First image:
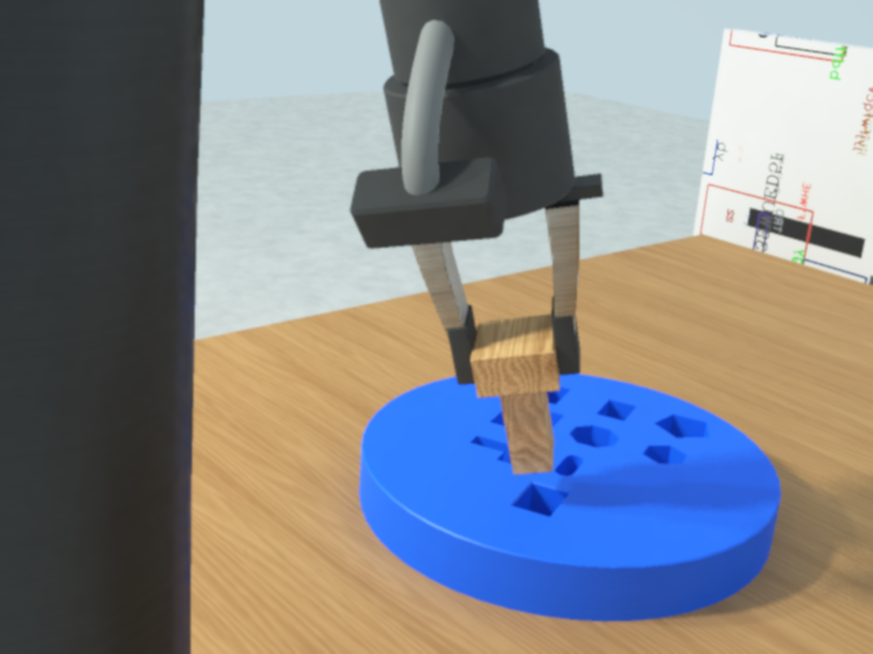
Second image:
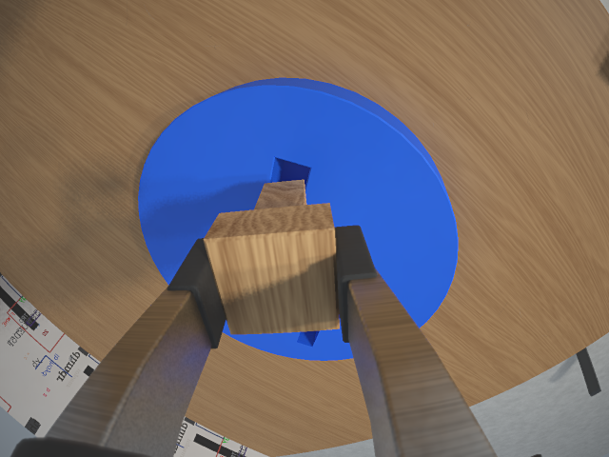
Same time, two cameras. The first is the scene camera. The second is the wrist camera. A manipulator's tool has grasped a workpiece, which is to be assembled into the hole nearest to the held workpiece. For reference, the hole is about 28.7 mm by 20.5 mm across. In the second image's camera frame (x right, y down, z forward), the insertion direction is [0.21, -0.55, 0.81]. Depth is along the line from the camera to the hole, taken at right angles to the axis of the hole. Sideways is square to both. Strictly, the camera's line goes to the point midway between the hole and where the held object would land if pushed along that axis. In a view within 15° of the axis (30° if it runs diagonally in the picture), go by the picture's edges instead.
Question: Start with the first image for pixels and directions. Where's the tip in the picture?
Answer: (534,458)
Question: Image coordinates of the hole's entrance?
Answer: (541,498)
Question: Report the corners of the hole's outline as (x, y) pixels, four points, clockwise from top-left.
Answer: (532,481), (569,492), (549,516), (512,505)
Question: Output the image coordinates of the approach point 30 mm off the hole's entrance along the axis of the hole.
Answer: (546,446)
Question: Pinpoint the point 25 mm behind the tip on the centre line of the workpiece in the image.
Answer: (527,417)
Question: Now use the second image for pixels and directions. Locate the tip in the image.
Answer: (287,206)
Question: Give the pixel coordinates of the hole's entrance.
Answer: (287,185)
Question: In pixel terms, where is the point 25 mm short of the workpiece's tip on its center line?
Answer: (284,227)
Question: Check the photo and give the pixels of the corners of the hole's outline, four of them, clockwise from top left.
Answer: (274,158), (310,168), (299,210), (266,200)
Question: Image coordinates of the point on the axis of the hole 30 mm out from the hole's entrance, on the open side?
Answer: (271,211)
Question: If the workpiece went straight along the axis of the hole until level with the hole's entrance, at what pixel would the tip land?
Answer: (297,188)
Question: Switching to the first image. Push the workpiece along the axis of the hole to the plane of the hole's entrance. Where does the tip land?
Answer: (530,495)
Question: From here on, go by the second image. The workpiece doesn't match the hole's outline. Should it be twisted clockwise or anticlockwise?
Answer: clockwise
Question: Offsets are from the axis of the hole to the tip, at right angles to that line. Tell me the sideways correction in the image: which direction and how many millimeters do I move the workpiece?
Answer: Left, 5.8 mm
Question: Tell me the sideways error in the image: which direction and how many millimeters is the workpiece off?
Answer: Right, 5.8 mm
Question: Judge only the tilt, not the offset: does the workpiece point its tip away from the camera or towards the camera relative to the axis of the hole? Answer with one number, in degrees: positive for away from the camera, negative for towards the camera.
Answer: 13
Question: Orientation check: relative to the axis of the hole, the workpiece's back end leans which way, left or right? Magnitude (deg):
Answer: 7° right
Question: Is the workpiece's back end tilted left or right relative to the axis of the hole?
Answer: Right
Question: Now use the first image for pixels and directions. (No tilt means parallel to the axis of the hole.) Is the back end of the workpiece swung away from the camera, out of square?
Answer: No
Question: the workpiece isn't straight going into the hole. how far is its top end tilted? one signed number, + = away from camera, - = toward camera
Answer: -8°
